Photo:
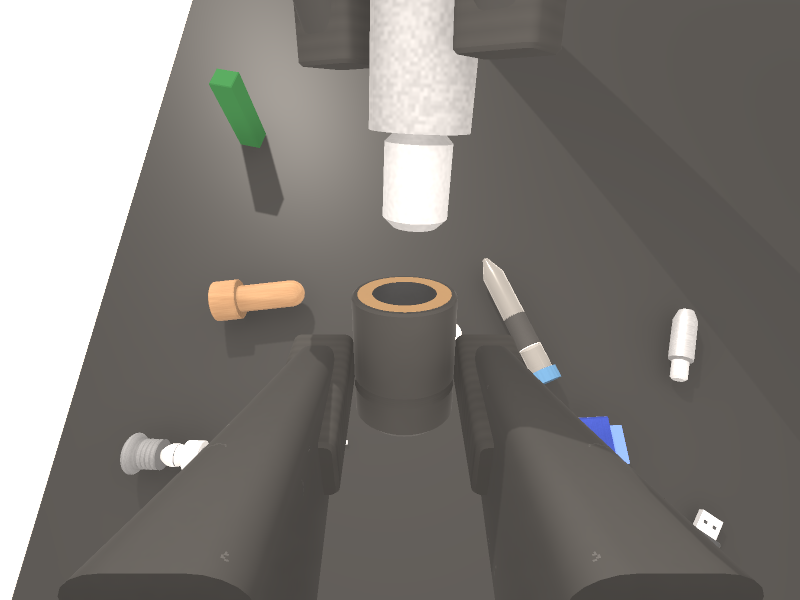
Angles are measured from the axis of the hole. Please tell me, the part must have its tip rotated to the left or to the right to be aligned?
To the right.
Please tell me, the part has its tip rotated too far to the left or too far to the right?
Too far to the left.
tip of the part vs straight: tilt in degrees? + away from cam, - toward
+2°
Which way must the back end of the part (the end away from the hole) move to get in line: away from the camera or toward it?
Away from the camera
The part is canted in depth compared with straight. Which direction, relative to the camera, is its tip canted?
Away from the camera
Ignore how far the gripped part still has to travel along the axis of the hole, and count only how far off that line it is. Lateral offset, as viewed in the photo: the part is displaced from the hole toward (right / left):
Right
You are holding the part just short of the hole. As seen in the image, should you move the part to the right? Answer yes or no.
No
